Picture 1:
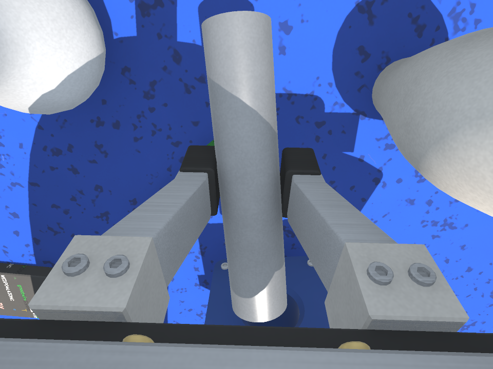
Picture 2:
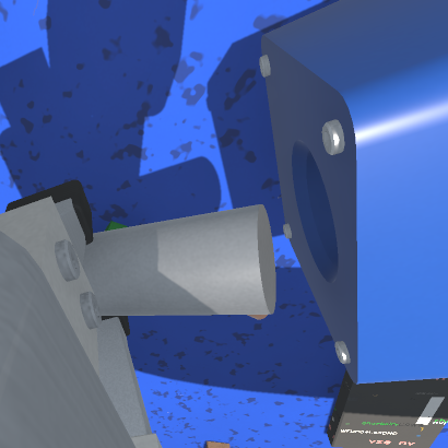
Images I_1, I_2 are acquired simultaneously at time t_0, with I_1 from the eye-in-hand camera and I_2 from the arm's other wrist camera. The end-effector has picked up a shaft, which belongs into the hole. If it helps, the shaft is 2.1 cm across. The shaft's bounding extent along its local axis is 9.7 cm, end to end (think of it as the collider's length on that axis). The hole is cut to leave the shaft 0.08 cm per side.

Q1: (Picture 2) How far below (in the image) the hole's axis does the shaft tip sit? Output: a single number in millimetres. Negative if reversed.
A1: 7
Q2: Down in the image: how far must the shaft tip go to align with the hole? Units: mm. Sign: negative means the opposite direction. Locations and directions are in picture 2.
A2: -7
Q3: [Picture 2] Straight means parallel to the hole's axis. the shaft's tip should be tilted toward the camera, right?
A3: no
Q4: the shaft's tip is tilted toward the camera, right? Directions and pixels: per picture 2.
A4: yes
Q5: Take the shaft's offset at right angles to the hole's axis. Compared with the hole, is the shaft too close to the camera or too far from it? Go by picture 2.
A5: Too close
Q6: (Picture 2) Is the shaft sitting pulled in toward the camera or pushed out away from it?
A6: Pulled in toward the camera, 1 mm.
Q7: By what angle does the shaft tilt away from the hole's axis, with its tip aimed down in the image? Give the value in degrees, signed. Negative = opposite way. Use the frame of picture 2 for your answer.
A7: 7
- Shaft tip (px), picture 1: x=259, y=302
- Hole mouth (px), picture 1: x=271, y=307
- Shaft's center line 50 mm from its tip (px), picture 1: x=248, y=175
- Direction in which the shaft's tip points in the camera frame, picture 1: [0.08, 0.97, 0.23]
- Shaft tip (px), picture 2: x=267, y=259
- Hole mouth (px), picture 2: x=312, y=212
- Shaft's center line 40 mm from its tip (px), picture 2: x=91, y=275
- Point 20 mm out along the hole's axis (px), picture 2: x=199, y=240
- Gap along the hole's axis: 9 mm
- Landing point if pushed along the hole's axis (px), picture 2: x=322, y=247
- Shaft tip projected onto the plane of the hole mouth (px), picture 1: x=260, y=318
